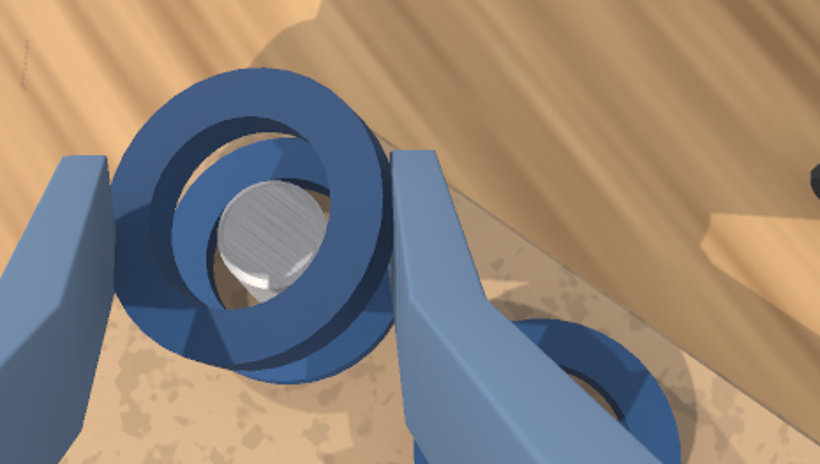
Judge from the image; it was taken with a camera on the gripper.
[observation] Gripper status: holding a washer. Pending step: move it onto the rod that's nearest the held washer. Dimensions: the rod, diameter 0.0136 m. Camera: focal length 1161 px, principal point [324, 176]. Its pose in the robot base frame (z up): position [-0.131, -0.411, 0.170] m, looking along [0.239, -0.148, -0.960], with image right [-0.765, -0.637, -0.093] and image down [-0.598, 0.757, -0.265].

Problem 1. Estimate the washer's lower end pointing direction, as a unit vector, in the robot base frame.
[-0.22, -0.14, -0.96]
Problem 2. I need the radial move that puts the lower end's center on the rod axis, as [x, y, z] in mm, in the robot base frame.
[0.9, -1.1, 0.0]
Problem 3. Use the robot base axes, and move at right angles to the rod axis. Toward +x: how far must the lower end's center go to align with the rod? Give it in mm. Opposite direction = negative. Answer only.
0.9
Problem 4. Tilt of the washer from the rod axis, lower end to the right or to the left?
right
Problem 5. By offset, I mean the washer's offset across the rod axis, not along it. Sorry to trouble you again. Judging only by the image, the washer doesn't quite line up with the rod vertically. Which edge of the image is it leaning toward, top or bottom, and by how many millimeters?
Bottom, 1.4 mm
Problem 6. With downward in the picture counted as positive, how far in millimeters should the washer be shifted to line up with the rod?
-1.4 mm
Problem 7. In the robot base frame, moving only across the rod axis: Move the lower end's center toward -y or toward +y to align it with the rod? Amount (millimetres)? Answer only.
-y, 1.1 mm
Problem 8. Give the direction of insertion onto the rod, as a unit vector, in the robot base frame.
[0.00, 0.00, -1.00]
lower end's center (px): [257, 223]
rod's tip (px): [270, 232]
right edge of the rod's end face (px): [318, 231]
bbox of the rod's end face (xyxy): [223, 186, 318, 279]
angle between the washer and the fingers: 51 degrees
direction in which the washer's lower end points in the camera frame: [0.35, 0.28, 0.89]
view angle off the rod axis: 15 degrees
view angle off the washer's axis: 28 degrees
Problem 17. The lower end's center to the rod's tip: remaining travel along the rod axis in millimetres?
Unclear when looking along the axis: probably 3 to 18 mm. A side view would settle it.
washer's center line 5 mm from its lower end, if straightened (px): [250, 212]
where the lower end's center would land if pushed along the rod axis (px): [270, 243]
